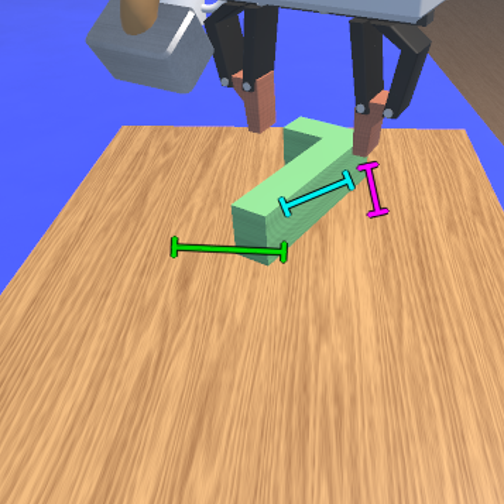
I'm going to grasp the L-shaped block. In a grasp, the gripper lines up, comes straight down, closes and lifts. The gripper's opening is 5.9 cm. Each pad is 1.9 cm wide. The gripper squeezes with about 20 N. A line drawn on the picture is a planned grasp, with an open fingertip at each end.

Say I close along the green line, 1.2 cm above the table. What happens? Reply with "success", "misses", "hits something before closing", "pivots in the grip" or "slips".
slips
